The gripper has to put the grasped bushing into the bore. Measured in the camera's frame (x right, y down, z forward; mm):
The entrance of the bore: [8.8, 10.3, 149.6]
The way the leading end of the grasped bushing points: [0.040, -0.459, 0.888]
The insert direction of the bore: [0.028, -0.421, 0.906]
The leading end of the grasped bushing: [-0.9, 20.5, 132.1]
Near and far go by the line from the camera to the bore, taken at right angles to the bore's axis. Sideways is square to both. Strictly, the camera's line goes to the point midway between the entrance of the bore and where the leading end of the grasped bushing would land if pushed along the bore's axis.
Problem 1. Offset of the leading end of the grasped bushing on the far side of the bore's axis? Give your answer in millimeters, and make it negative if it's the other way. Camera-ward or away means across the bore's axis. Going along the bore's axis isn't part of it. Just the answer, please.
1.8
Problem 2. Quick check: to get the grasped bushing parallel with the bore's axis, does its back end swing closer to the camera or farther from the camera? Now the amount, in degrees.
closer, 2°
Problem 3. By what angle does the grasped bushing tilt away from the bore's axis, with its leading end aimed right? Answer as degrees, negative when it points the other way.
1
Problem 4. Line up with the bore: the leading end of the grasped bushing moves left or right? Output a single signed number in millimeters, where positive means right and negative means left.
9.1
